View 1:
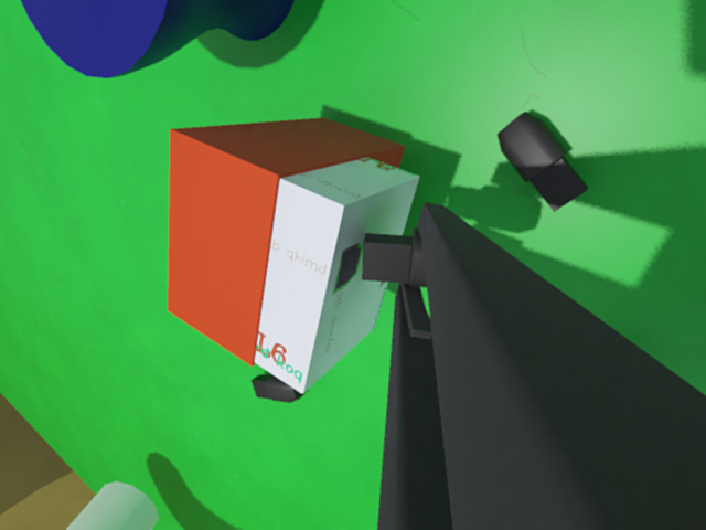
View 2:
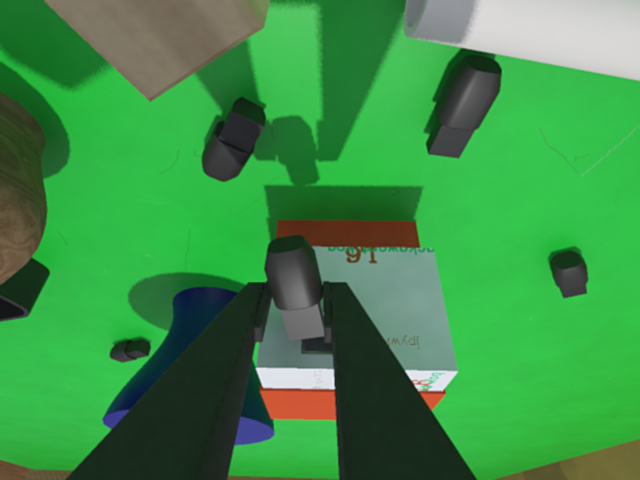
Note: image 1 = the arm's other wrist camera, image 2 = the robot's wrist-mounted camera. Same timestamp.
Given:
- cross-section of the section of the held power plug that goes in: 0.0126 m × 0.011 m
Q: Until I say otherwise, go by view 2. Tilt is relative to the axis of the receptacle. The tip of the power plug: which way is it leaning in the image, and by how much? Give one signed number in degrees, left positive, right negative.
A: -10.0°
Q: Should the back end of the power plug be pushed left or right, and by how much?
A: Right, 10.0°
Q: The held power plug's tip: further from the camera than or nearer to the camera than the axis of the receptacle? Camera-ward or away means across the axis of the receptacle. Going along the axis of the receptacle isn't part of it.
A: Further
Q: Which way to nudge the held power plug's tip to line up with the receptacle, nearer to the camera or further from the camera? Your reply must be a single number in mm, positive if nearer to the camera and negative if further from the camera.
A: +1.6
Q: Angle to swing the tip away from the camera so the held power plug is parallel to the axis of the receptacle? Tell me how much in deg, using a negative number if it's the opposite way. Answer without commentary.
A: +25.0
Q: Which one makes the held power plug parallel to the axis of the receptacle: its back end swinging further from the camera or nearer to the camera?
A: Nearer
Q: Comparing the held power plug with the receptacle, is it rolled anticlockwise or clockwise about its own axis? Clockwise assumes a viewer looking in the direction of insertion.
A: Anticlockwise
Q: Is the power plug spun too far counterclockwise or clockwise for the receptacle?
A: Counterclockwise
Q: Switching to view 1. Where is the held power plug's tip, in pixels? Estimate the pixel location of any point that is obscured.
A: [364, 253]
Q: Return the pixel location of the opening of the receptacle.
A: [349, 265]
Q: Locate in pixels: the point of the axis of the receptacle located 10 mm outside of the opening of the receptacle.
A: [376, 279]
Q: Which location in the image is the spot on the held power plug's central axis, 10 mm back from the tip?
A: [397, 255]
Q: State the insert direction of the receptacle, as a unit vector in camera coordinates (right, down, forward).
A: [-0.83, -0.41, 0.38]
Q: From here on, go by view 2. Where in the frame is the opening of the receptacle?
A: [323, 335]
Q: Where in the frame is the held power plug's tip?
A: [307, 328]
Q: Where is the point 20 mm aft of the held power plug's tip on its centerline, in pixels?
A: [295, 282]
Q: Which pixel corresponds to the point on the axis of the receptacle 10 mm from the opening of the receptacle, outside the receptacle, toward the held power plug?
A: [323, 323]
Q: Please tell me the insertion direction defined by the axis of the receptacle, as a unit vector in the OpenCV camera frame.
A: [0.01, 0.61, 0.79]
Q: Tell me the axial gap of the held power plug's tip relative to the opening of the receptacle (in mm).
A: 3.2
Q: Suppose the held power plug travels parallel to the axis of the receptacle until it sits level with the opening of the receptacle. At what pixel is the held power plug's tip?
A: [308, 332]
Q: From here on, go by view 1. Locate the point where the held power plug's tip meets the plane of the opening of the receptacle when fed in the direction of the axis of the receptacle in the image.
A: [355, 249]
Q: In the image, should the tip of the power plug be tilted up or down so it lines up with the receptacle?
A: up
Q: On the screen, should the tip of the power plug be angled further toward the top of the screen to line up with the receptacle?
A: Yes
